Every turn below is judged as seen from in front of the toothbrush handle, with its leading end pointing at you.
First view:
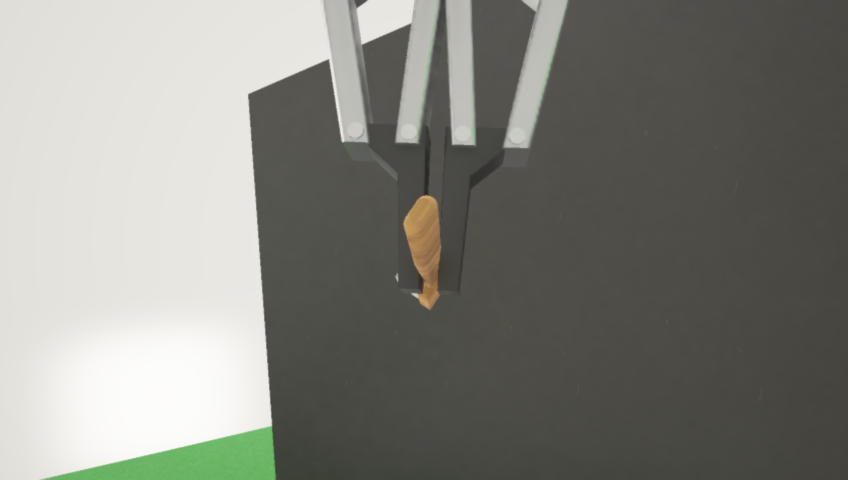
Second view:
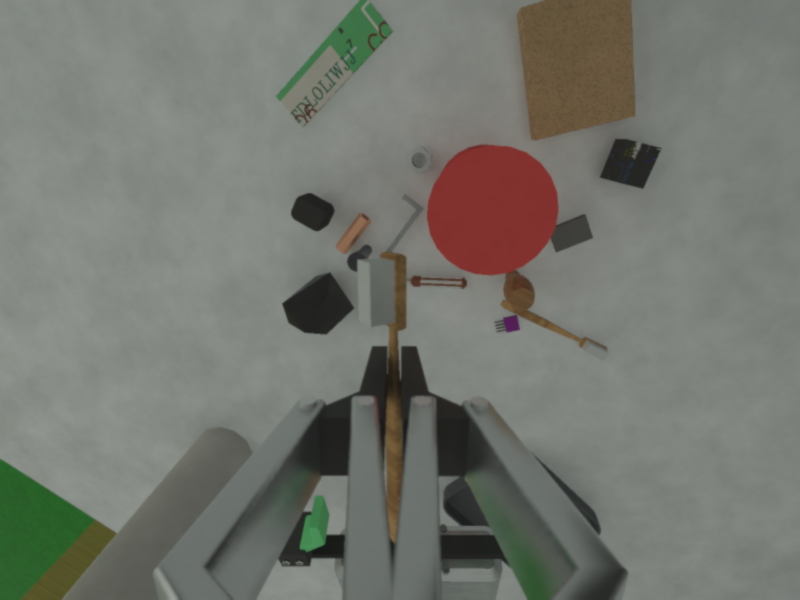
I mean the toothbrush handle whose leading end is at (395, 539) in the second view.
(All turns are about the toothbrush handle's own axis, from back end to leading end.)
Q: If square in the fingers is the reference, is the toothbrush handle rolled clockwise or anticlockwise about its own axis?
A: Clockwise

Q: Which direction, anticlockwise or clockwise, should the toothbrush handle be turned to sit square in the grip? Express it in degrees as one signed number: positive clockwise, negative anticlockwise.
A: -30
